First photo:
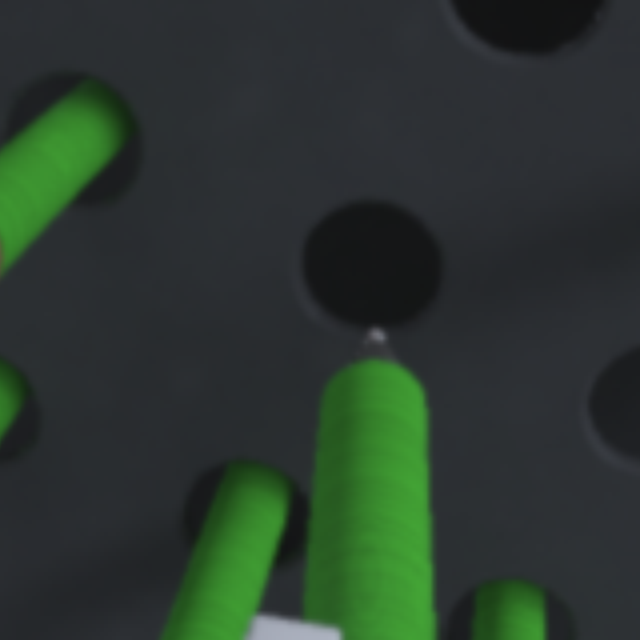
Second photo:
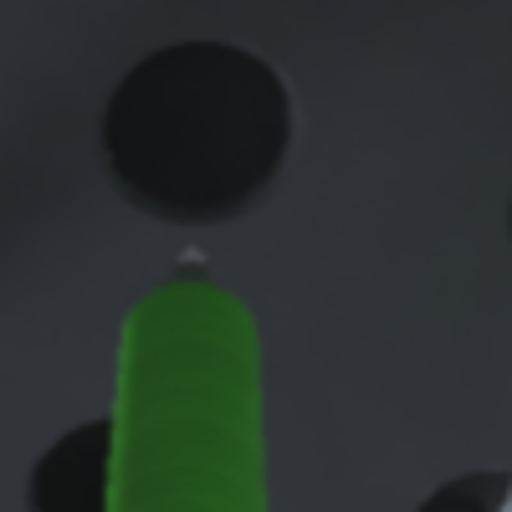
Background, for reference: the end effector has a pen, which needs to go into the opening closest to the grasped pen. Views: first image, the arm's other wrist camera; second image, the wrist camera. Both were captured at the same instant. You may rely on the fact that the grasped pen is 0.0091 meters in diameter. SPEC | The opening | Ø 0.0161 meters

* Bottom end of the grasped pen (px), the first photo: [375, 334]
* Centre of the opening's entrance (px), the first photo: [369, 272]
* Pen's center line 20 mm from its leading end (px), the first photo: [372, 428]
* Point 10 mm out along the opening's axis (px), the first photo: [358, 304]
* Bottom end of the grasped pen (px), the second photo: [192, 254]
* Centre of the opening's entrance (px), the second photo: [199, 131]
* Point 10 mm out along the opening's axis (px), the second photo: [211, 170]
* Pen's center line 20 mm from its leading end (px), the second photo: [189, 369]
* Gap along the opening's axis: 22 mm
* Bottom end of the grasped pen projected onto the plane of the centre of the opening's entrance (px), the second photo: [168, 158]
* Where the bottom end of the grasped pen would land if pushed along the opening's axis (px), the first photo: [397, 258]
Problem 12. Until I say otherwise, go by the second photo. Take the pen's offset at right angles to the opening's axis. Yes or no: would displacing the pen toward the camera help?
Yes
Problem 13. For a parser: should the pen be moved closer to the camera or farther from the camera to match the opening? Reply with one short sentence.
It should be moved closer to the camera.
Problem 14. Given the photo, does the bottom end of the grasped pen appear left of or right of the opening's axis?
Left
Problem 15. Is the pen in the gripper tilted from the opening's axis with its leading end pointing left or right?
Right
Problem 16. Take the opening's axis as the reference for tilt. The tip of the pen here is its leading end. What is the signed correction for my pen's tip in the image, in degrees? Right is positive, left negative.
-5°
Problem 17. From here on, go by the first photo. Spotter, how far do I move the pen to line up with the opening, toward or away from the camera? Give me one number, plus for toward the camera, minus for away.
-2 mm
